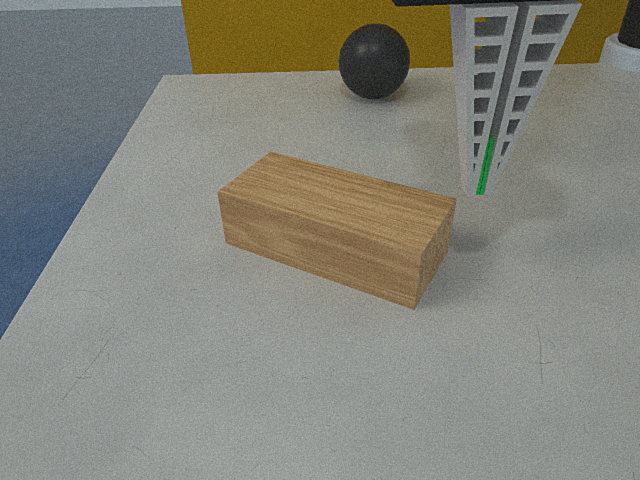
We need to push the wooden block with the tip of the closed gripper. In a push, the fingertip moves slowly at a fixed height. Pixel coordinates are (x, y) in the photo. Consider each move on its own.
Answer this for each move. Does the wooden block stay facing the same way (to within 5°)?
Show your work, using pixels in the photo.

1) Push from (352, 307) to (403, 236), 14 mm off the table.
Center of mass: (334, 222)
Looking along the push, its line passes 39 mm right of the center of mass.
Pushing on the right turns it counterclockwise.
Answer: No

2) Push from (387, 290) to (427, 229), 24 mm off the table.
Center of mass: (334, 222)
Looking along the push, its line passes 53 mm right of the center of mass.
Pushing on the right turns it counterclockwise.
Answer: No

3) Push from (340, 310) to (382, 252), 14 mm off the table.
Center of mass: (334, 222)
Looking along the push, its line passes 34 mm right of the center of mass.
Pushing on the right turns it counterclockwise.
Answer: No

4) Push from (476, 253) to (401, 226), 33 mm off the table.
Center of mass: (334, 222)
Looking along the push, its line passes 1 mm left of the center of mass.
That leaves almost no lever to turn it.
Answer: Yes

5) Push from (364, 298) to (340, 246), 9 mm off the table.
Center of mass: (334, 222)
The line of the push goes through the center of mass.
The fingertip meets that side 43° from head-on, so it slides along it, and the force ends up right of the center of mass.
That turns it counterclockwise.
Answer: No

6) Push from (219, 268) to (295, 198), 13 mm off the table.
Center of mass: (334, 222)
Looking along the push, its line passes 40 mm left of the center of mass.
Pushing on the left turns it clockwise.
Answer: No
